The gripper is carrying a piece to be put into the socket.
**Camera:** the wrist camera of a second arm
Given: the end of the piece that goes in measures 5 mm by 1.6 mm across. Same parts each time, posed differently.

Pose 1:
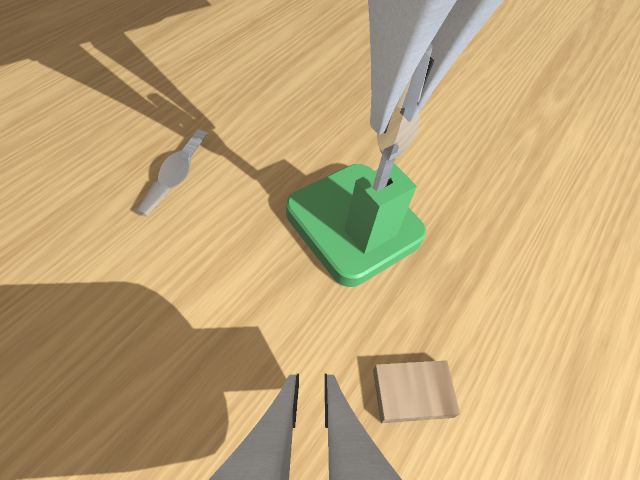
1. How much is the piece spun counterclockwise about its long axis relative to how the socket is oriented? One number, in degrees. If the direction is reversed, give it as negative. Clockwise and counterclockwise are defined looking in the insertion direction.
0
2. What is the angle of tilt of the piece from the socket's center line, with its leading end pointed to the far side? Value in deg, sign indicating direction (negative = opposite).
0
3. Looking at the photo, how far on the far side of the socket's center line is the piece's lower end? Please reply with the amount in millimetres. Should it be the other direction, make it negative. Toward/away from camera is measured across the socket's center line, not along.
-5.7

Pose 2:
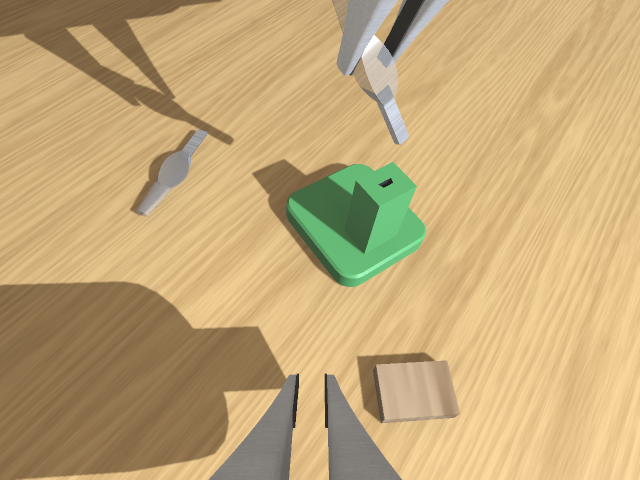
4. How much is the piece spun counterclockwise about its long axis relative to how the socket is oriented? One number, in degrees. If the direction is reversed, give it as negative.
0
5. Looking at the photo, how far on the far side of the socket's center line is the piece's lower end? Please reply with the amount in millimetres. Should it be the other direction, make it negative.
-0.7

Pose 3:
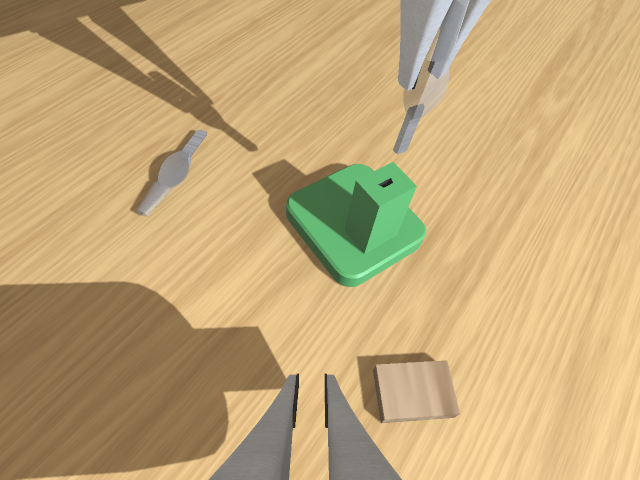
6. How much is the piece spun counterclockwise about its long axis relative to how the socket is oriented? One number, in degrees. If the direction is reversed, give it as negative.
-8
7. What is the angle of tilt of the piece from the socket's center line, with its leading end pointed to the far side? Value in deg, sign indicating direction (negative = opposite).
1
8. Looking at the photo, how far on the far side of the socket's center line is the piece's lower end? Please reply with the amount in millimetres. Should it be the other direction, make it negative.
3.3

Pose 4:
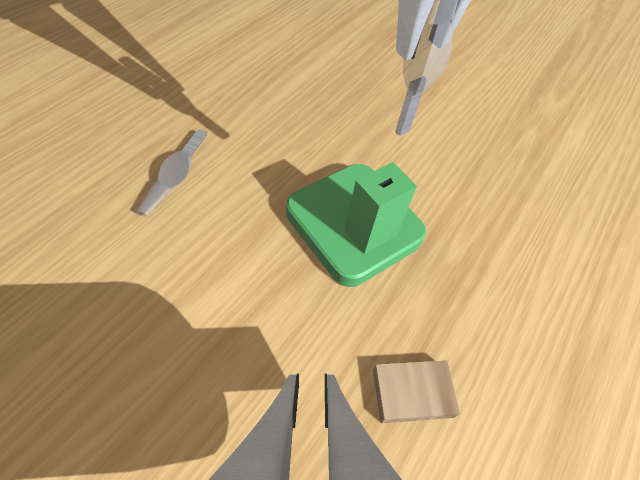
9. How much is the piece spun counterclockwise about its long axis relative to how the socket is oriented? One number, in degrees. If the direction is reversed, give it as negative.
0
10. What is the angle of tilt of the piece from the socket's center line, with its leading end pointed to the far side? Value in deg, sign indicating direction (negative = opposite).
0
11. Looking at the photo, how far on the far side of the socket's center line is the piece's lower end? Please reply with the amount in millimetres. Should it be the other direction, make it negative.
0.0

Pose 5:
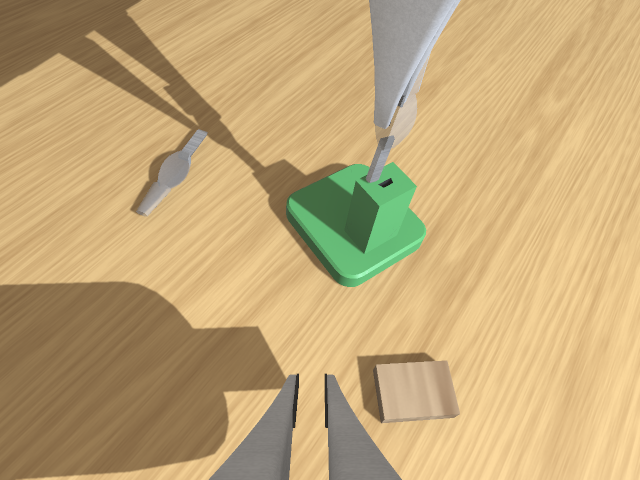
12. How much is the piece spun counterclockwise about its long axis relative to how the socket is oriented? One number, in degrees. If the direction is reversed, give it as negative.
-6
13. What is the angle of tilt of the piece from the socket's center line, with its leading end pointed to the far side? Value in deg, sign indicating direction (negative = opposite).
-5

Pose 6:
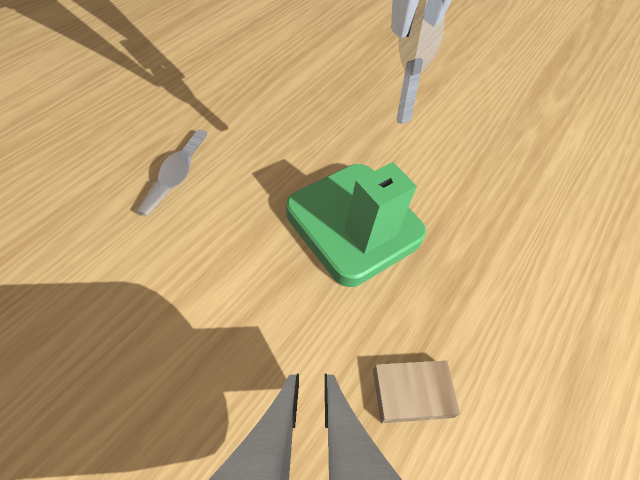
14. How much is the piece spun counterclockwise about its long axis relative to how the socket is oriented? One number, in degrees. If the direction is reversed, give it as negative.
-2
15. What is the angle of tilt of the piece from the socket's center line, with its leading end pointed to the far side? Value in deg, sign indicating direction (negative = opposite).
-10
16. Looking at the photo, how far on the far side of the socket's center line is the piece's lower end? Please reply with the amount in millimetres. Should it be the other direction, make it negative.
3.0

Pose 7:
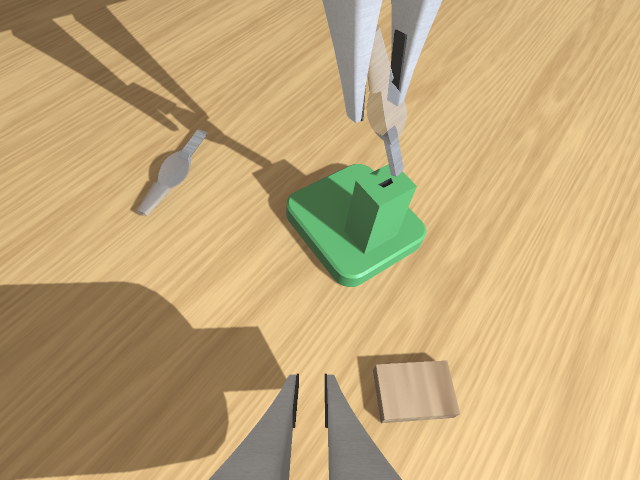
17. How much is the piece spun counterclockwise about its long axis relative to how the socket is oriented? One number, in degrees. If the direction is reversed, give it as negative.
9

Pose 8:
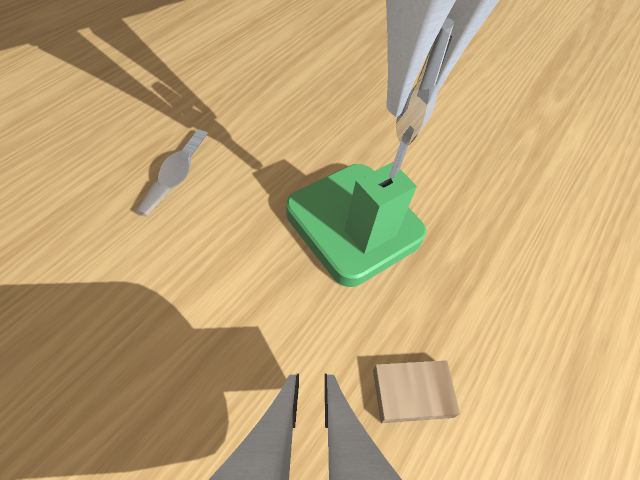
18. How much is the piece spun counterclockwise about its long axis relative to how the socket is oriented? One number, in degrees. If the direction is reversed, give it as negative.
24
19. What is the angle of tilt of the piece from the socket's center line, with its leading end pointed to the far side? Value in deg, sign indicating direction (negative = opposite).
-1
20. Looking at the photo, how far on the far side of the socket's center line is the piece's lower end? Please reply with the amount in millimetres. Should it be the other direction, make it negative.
-2.4
